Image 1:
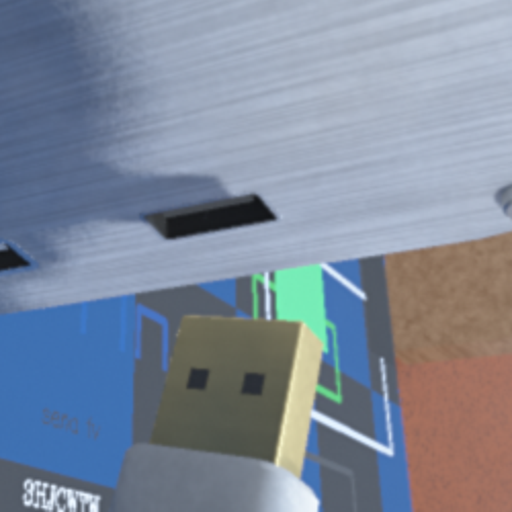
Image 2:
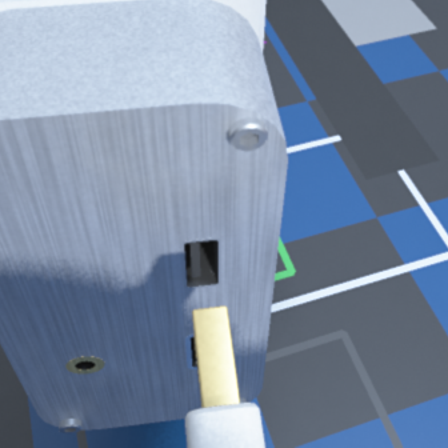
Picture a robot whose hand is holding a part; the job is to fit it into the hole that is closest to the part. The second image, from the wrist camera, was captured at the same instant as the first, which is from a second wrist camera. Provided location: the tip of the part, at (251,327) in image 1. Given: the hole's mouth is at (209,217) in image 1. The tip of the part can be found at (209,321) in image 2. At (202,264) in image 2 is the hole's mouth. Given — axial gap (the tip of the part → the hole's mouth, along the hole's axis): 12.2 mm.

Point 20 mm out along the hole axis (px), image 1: (192,422)
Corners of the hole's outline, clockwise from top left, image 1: (141,215), (256,192), (279,219), (166,240)
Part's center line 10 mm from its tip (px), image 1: (226,443)
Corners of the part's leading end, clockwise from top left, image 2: (191,309), (227,304), (225,332), (194,336)
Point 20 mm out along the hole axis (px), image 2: (217,394)
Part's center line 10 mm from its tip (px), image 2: (219,400)
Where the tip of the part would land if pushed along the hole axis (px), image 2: (200,245)
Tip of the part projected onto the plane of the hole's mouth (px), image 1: (257,207)
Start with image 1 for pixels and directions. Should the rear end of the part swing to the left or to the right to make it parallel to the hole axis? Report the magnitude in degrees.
9° right
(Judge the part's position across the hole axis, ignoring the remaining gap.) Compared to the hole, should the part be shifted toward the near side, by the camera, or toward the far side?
Toward the far side, 2.6 mm.
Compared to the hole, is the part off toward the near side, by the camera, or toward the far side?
Toward the near side, 2.6 mm.
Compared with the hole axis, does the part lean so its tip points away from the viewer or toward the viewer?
Toward
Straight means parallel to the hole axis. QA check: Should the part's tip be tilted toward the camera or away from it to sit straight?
The tip should be tilted 5° away from the camera.
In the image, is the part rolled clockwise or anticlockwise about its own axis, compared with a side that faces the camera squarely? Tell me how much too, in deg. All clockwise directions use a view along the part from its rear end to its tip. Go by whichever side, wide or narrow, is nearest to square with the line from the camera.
31° anticlockwise
